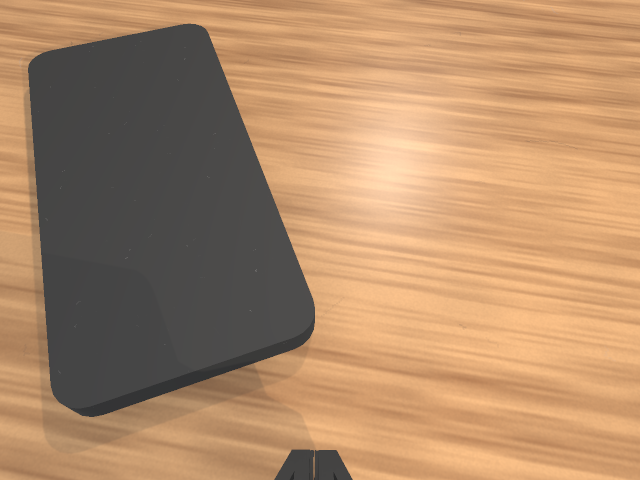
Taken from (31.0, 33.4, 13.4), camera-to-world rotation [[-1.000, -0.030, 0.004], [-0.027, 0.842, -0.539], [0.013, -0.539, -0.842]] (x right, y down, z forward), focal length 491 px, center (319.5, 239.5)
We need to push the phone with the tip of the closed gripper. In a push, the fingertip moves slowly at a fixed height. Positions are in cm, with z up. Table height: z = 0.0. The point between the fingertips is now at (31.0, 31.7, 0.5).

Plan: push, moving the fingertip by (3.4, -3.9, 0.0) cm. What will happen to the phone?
It slides along with almost no turn.

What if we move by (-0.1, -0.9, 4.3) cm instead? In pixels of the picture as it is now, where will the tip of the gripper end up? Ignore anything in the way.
(322, 382)
